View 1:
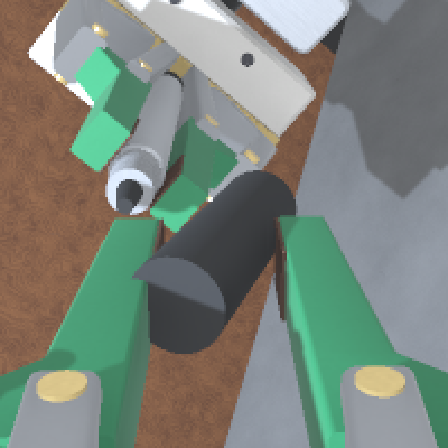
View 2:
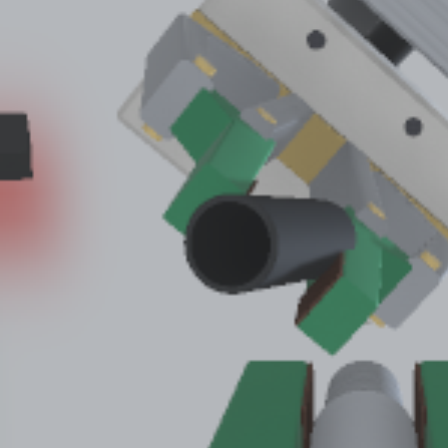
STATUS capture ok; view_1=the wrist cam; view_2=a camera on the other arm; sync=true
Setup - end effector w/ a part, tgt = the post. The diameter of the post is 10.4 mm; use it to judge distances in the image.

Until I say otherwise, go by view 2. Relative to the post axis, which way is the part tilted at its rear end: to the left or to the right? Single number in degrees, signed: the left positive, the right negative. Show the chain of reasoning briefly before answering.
Leading end at (229, 244)
30 mm back along its center line: (296, 240)
If it were straight, that would be at (252, 202)
The difference has a component of 51.1 px to the right
At about 6.15 px/mm, that's 51.1 / 6.15 = 8.3 mm
Its rear end leans asin(8.3 / 30) = 16° that way, so its leading end points to the left
Answer: -16

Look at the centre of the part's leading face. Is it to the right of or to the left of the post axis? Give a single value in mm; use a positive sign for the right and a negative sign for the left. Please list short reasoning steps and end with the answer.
Leading end at (229, 244), post at (363, 370)
Gap along the axis ≈ 3.6 mm
Pushed straight on, it lands at (226, 250)
Its miss has a component of 159.4 px to the left
Scale that way ≈ 7.45 px/mm
Offset = 159.4 / 7.45 = 21.4 mm
Answer: -21.4

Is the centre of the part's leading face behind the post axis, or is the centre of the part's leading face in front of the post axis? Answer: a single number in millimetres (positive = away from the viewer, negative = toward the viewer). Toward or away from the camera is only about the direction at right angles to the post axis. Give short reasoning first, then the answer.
View 2: leading end at (229, 244), post at (363, 370)
View 1: leading end at (259, 206), post at (124, 206)
Let g be the gap along the axis, d the offset away from view 2's camera, and s the offset to the right in view 2
s ≈ -21.4 mm
In view 2 it looks 17.1 mm out along the axis: 0.34 g - 0.92 d - 0.21 s = 17.1
In view 1 it looks -7.9 mm out along the axis: 0.34 g + 0.93 d - 0.12 s = -7.9
Solving: g = 3.3 mm, d = -12.5 mm
Answer: -12.5

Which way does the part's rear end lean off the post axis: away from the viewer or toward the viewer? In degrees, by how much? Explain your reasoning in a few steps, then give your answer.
Leading end at (229, 244)
30 mm back along its center line: (296, 240)
If it were straight, that would be at (252, 202)
The difference has a component of 25.2 px away from the viewer
At about 6.0 px/mm, that's 25.2 / 6.0 = 4.2 mm
Its rear end leans asin(4.2 / 30) = 8° that way, so its leading end points toward the viewer
Answer: Away, 8 deg
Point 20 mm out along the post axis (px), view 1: (110, 247)
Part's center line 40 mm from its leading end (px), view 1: (181, 298)
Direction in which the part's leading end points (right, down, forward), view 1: [0.30, -0.27, 0.91]
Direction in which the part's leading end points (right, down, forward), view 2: [-0.24, 0.11, -0.97]
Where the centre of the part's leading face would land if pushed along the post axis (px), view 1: (258, 200)

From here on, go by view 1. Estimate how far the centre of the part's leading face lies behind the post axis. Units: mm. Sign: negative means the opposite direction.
-3.6

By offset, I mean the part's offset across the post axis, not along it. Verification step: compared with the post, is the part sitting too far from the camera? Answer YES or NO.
NO

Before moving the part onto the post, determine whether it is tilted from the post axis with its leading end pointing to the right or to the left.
Right

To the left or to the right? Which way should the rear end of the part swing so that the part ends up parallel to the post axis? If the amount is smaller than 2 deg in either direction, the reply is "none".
Right
